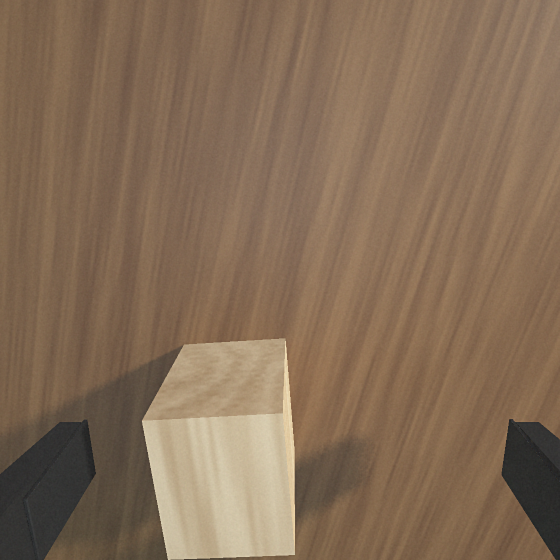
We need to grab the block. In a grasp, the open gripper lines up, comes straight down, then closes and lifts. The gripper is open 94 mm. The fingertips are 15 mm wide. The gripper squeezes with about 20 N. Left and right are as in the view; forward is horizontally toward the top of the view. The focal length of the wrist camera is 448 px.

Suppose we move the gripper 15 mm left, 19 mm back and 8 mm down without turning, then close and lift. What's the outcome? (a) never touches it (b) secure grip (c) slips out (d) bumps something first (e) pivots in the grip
b

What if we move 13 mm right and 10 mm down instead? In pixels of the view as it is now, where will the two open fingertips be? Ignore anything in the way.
(160, 423) and (541, 423)
